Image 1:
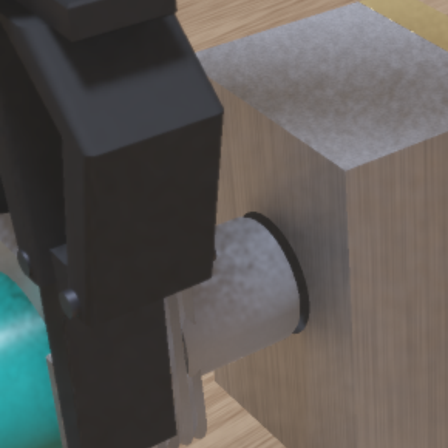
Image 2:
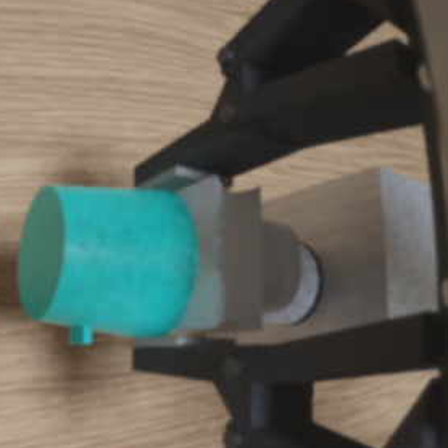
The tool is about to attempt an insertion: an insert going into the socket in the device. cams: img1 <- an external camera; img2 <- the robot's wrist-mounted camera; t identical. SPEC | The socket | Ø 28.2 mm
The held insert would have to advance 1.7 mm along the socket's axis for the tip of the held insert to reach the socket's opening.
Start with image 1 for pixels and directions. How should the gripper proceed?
It's lined up and straight, so slide it straight in.
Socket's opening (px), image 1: [272, 273]
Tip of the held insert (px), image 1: [265, 276]
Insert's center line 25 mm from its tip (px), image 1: [161, 319]
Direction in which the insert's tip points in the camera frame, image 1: [0.77, -0.34, 0.54]
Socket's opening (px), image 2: [292, 283]
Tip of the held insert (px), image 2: [289, 282]
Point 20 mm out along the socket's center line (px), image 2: [248, 277]
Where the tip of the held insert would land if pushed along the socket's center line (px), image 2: [292, 283]
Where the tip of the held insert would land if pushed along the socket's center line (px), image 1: [272, 273]
